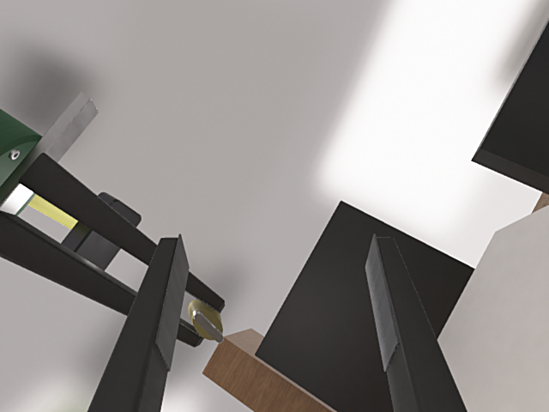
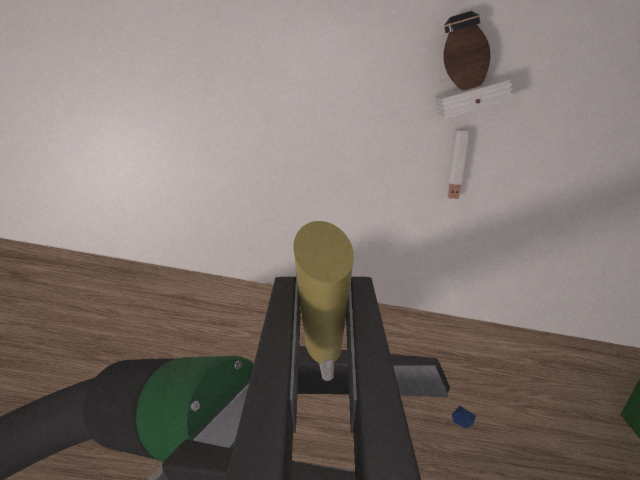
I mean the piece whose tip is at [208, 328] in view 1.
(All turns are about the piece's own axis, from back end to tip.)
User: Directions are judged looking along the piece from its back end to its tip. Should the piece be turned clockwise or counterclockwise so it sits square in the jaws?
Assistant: clockwise
